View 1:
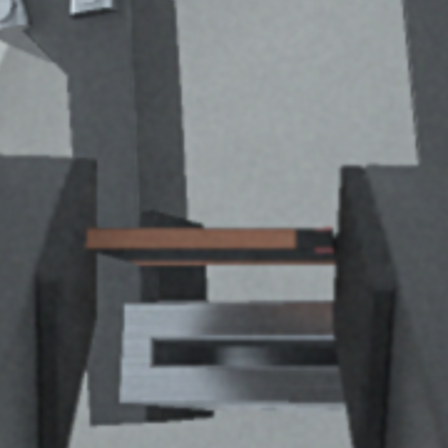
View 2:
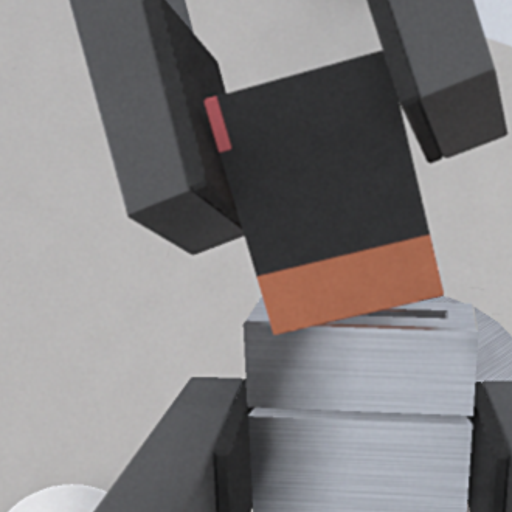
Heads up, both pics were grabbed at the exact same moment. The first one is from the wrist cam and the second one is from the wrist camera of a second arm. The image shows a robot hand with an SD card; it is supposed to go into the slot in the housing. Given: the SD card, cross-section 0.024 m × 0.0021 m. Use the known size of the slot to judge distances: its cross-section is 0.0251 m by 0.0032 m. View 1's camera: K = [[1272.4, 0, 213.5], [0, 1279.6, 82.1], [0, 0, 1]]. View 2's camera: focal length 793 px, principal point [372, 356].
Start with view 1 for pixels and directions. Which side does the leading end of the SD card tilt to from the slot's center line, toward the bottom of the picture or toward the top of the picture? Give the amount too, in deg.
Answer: Up, 1°

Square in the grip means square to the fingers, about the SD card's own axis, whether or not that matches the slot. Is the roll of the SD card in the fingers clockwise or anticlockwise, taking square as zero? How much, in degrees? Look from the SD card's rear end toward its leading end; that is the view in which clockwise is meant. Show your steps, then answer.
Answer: Across its leading end, its midline runs from [238, 265] to [238, 247]
Square in the fingers, that would run from [238, 265] to [239, 247]
So it's rolled about 1° anticlockwise
Final answer: Anticlockwise, 1°

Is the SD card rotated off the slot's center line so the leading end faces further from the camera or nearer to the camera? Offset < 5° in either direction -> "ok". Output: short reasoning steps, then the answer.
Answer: If it were straight, the SD card would be seen about 22° from end-on
It's seen about 6° from end-on
Its rear end leans 22 - 6 = 16° nearer to the camera, so its leading end points further from the camera
Final answer: Further

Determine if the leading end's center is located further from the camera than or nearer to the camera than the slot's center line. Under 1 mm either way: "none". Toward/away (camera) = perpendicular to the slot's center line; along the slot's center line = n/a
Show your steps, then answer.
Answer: View 1: leading end at [238, 256], slot at [247, 352]
View 2: leading end at [358, 314], slot at [363, 311]
Let g be the gap along the axis, d the offset away from view 1's camera, and s the offset downward in view 1
s ≈ -10.6 mm
In view 1 it looks 3.2 mm out along the axis: 0.35 g + 0.93 d + 0.09 s = 3.2
In view 2 it looks -0.4 mm out along the axis: 0.95 g - 0.11 d + 0.3 s = -0.4
Solving: g = 3.3 mm, d = 3.2 mm
Final answer: Further
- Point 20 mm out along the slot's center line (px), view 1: [182, 338]
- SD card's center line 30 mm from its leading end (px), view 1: [209, 239]
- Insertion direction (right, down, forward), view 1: [0.37, 0.26, 0.89]
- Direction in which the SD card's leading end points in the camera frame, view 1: [0.12, 0.19, 0.98]
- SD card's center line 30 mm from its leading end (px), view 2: [299, 91]
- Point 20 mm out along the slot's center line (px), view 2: [364, 178]
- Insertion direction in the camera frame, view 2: [-0.01, 0.93, 0.37]
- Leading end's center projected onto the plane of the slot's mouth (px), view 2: [358, 337]
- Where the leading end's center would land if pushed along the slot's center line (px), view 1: [248, 260]

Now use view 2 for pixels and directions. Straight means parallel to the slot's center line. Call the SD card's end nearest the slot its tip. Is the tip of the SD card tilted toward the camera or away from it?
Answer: toward
